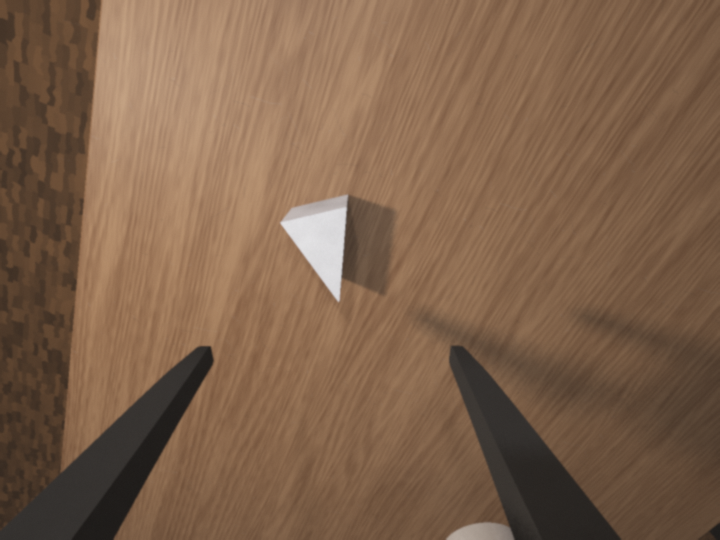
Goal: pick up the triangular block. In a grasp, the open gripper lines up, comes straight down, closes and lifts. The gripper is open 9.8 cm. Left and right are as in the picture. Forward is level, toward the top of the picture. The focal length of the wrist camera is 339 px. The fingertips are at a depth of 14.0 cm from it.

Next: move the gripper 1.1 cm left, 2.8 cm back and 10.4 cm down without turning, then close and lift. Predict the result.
The fingers miss it, and close on air.

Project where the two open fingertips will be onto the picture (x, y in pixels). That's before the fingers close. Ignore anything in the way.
(260, 297) and (394, 297)
